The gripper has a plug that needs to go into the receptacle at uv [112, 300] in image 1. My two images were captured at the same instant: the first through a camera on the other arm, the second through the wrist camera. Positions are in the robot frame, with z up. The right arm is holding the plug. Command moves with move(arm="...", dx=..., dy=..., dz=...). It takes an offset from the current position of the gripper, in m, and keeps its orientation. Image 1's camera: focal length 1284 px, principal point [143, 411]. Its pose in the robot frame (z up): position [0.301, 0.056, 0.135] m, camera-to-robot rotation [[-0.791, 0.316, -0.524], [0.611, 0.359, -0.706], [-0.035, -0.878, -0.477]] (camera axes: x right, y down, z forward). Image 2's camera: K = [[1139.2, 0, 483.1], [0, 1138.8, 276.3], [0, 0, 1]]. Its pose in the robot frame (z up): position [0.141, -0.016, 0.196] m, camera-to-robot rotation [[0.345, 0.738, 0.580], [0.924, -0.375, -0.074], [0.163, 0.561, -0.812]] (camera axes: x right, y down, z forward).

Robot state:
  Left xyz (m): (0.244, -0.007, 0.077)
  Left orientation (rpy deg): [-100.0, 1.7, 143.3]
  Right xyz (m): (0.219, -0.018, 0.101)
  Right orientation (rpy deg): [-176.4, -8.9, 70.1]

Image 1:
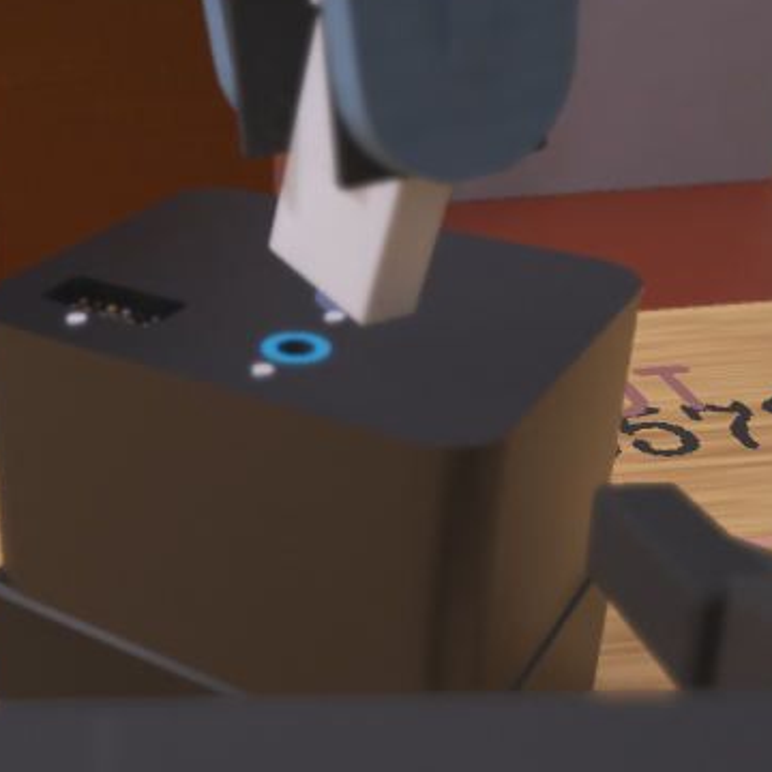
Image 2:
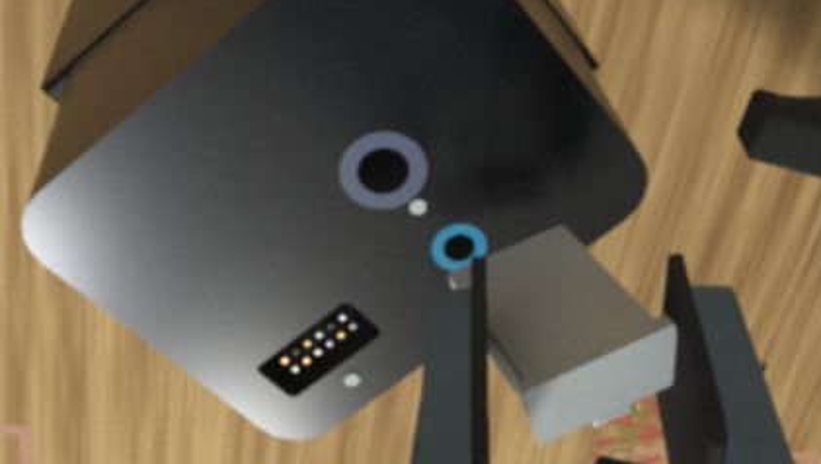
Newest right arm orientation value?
[-176.4, -8.9, 70.1]
